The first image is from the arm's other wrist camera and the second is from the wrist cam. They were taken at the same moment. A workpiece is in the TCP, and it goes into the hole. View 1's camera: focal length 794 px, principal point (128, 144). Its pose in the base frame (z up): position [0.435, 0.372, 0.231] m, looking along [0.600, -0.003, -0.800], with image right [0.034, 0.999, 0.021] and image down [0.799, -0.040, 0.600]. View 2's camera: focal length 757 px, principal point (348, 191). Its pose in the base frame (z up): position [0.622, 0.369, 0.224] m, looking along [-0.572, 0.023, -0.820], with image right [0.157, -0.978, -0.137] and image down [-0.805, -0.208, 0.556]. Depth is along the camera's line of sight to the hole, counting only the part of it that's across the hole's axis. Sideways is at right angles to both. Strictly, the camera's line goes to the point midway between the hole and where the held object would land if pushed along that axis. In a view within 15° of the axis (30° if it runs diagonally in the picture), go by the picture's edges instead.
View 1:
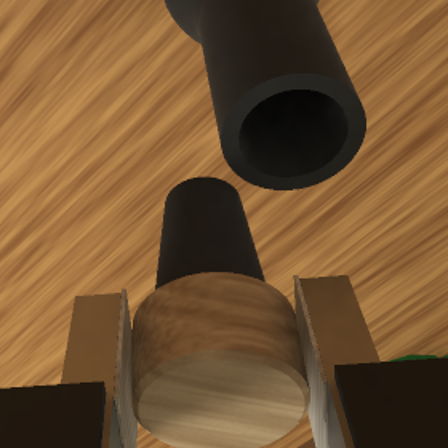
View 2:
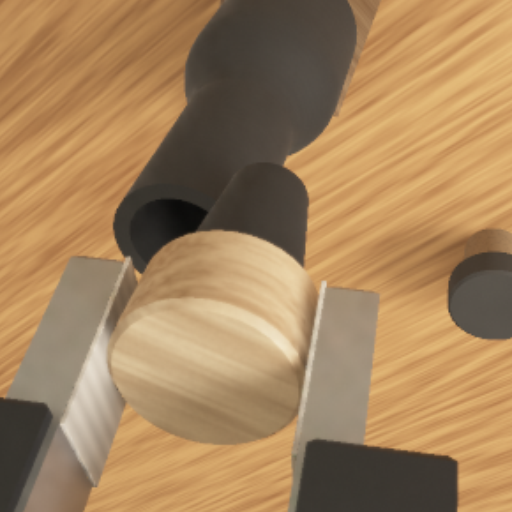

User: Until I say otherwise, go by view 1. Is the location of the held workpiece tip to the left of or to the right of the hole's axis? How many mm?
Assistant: 19.7 mm left
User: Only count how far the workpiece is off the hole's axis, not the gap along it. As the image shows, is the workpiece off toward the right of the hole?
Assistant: No
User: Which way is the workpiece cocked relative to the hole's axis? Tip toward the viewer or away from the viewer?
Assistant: Toward
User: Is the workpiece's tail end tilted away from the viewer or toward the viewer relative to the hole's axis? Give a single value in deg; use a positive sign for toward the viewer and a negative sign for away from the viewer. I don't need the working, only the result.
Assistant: -2
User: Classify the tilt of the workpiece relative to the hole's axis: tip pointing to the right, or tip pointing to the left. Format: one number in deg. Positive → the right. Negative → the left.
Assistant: 2
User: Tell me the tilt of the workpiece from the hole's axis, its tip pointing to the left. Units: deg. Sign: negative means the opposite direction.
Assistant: -2
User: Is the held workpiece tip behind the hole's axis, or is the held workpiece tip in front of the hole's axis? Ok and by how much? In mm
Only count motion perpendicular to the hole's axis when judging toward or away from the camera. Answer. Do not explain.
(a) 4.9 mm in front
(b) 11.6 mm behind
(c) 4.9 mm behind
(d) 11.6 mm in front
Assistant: b
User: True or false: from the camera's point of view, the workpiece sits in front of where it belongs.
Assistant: False
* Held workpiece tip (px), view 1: (202, 205)
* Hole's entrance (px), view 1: (293, 135)
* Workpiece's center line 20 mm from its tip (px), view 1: (209, 282)
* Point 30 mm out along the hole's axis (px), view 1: (329, 248)
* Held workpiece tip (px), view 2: (268, 197)
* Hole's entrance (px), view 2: (179, 241)
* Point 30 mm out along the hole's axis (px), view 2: (121, 351)
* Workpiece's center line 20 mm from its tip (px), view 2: (245, 264)
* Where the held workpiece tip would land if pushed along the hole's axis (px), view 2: (269, 194)
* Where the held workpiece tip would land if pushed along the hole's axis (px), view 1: (202, 202)
